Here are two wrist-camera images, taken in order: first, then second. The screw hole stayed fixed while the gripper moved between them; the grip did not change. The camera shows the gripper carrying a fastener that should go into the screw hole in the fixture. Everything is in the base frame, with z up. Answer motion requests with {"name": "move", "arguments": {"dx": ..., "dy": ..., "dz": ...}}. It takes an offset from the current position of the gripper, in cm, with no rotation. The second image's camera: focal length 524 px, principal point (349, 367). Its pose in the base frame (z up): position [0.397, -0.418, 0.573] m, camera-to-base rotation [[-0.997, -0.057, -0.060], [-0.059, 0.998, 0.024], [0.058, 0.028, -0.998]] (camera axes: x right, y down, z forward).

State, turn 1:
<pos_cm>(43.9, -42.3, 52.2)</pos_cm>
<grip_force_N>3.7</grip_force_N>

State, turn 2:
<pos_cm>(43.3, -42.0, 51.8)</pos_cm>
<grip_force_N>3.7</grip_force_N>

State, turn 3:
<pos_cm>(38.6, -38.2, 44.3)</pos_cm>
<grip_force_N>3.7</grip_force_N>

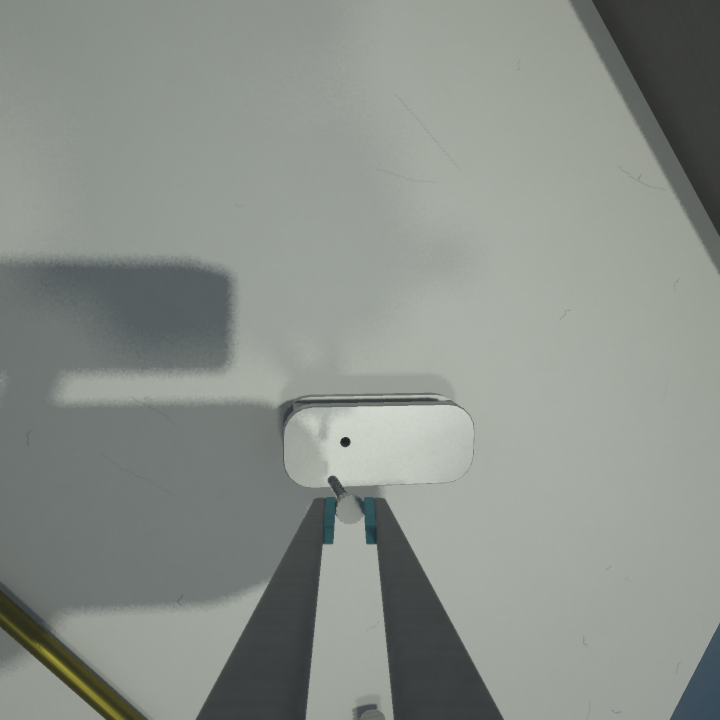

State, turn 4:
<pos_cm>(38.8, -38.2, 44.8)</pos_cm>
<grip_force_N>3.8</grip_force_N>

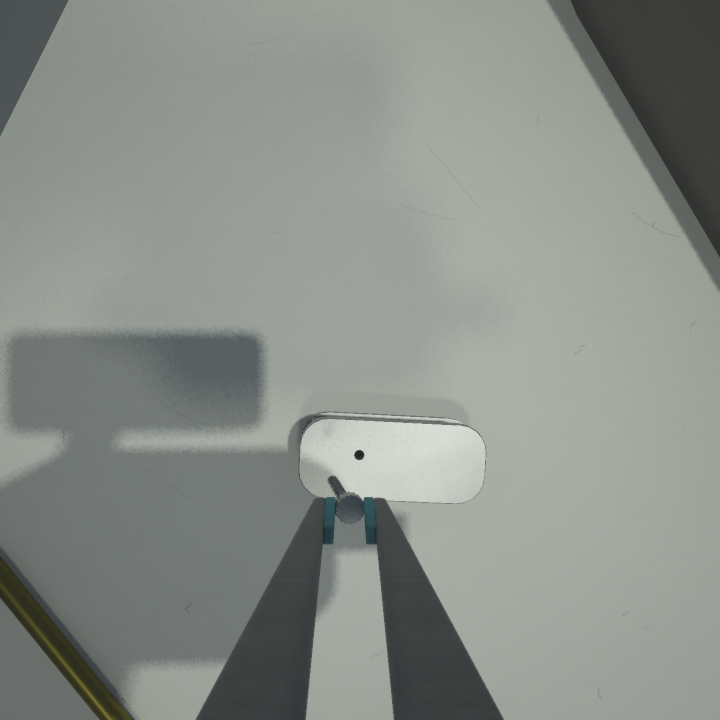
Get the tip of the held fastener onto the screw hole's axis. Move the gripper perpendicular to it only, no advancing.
{"name": "move", "arguments": {"dx": -0.9, "dy": -0.3, "dz": 0.0}}
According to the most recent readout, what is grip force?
3.8 N
